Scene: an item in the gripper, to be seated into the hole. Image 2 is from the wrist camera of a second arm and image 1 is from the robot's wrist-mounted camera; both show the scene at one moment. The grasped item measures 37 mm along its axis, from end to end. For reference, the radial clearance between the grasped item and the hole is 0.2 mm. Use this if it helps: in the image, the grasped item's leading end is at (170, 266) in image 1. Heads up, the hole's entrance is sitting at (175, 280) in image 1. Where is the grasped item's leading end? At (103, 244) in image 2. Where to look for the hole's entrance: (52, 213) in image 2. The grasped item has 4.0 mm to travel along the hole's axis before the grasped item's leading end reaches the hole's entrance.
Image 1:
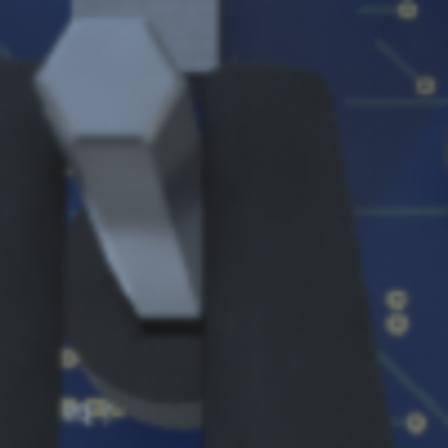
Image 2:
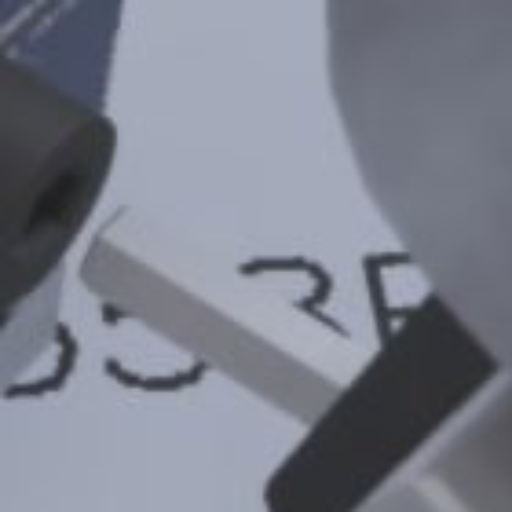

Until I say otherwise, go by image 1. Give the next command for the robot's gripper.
It's lined up and straight, so push it straight in.
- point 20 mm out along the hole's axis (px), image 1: (148, 195)
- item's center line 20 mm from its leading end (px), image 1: (141, 177)
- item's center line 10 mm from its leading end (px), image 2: (233, 325)
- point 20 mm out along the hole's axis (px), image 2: (313, 376)
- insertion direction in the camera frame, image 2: [-0.78, -0.54, 0.30]
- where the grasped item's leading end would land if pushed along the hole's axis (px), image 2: (52, 213)
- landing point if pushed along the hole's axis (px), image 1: (175, 281)
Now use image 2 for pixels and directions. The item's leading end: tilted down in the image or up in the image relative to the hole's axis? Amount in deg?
0.1° down
